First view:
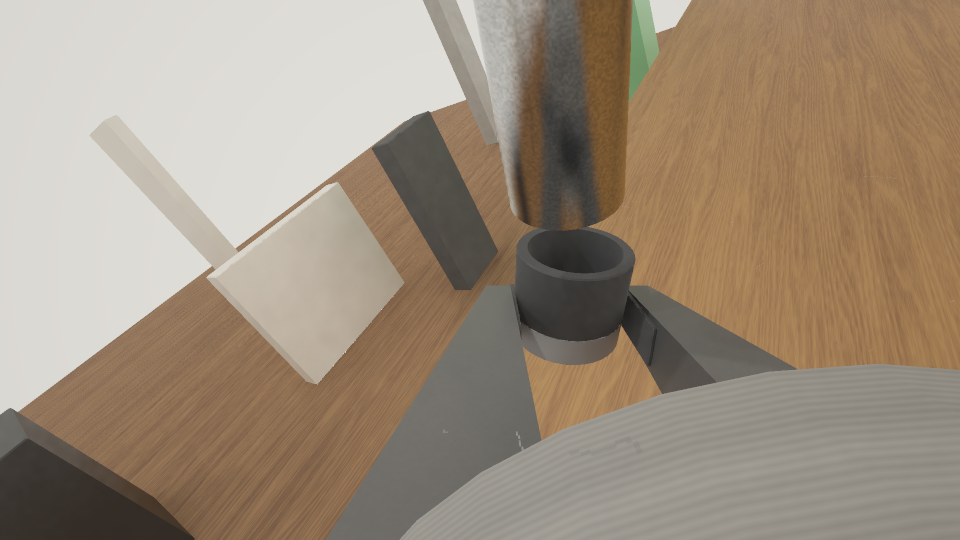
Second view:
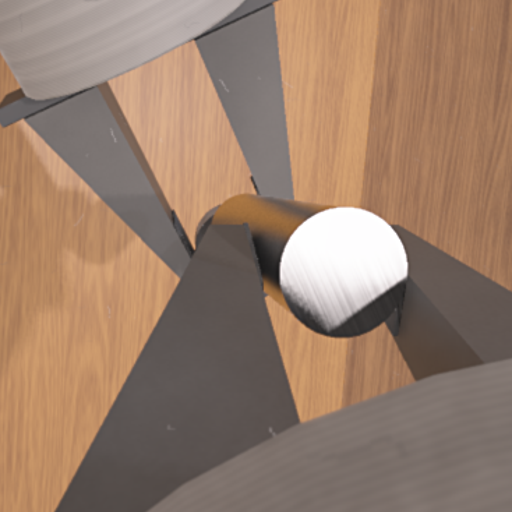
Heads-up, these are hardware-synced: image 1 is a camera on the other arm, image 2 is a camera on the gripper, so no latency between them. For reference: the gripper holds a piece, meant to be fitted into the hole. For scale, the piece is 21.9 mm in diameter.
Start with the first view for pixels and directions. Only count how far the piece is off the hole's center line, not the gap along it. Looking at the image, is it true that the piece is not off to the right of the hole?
Yes
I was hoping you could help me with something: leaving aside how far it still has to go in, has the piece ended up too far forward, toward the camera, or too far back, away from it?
forward
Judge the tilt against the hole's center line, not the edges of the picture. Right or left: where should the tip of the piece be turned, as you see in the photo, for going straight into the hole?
left
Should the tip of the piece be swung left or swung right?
It should be swung left.
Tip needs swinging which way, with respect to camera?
Toward the camera.
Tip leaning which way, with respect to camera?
Away from the camera.
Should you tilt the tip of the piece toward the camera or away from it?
toward
